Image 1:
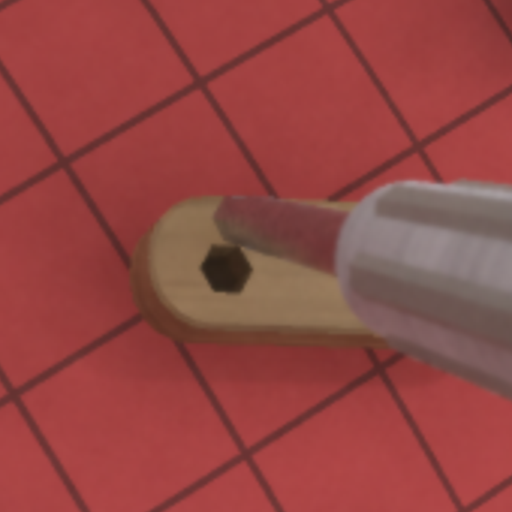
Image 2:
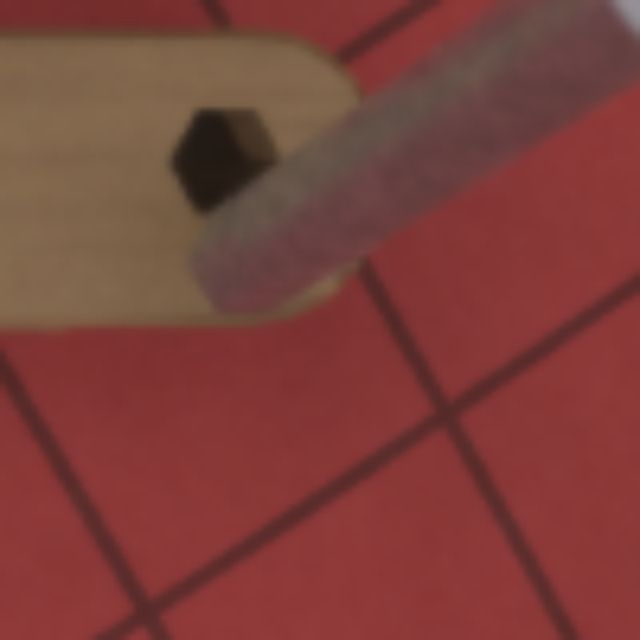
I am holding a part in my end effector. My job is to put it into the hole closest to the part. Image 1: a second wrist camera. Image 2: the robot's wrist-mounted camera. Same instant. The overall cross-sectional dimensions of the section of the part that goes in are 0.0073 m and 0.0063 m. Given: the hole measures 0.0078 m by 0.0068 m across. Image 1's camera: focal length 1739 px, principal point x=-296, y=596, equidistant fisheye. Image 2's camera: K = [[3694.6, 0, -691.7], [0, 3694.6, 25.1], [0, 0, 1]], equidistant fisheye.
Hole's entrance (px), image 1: x=226, y=268
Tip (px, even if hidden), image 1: x=236, y=218
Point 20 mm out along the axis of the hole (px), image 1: x=266, y=240
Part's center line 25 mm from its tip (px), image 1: x=283, y=229
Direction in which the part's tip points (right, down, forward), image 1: [0.07, -0.26, 0.96]
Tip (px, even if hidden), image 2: x=238, y=264
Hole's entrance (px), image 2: x=226, y=161
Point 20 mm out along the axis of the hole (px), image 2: x=322, y=174
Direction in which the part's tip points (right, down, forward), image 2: [-0.07, 0.26, 0.96]
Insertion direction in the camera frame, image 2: [-0.04, 0.00, 1.00]
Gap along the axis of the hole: 4.5 mm
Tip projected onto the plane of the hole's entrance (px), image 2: x=218, y=259
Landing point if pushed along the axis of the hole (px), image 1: x=228, y=225
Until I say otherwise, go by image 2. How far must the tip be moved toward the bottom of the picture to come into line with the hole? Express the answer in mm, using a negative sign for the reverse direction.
-6.2
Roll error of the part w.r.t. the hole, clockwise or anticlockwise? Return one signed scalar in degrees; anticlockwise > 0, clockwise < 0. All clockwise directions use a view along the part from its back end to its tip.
0
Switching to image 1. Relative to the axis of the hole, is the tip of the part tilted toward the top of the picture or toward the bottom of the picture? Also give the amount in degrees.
Up, 15 degrees
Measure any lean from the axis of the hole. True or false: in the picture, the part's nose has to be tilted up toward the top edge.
False
